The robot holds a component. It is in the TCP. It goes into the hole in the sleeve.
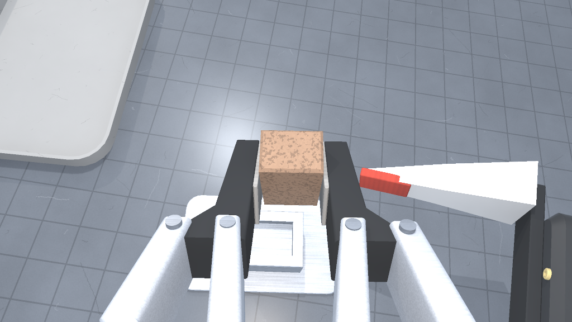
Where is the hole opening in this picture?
[271, 237]

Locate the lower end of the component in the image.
[290, 187]

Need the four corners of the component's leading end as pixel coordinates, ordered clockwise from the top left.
[268, 172], [314, 172], [314, 204], [266, 203]

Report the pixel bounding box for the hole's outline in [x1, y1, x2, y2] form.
[248, 220, 293, 255]

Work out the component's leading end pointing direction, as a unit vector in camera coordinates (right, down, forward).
[0.00, 0.42, 0.91]

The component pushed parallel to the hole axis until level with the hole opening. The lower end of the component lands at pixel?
[279, 237]
